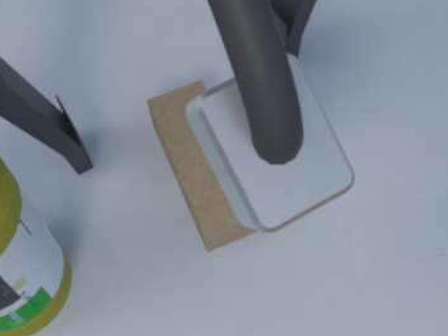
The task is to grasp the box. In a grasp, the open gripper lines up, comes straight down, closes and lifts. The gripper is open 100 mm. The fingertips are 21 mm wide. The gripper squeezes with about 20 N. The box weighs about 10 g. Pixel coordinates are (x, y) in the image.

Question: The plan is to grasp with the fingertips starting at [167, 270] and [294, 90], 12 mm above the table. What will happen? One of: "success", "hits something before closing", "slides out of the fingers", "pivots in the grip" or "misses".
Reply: success
